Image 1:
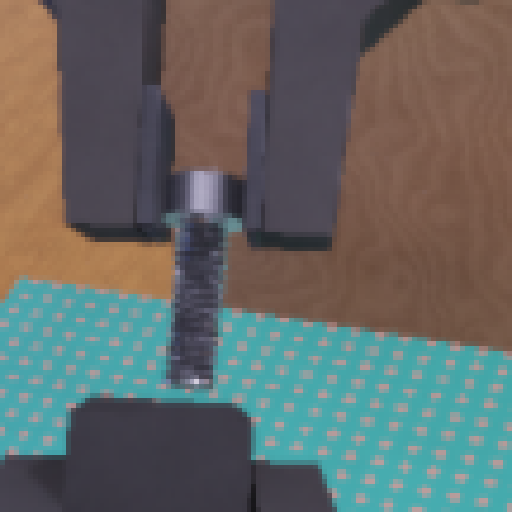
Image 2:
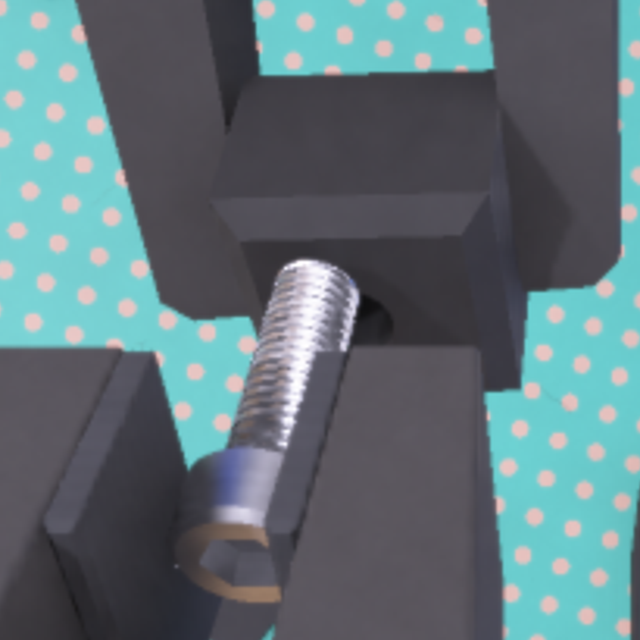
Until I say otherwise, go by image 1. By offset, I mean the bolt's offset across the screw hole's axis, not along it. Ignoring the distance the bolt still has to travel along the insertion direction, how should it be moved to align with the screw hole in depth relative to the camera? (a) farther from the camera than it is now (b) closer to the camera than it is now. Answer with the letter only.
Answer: a
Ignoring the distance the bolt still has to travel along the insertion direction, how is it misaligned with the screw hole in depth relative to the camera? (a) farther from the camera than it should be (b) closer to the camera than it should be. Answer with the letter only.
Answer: b
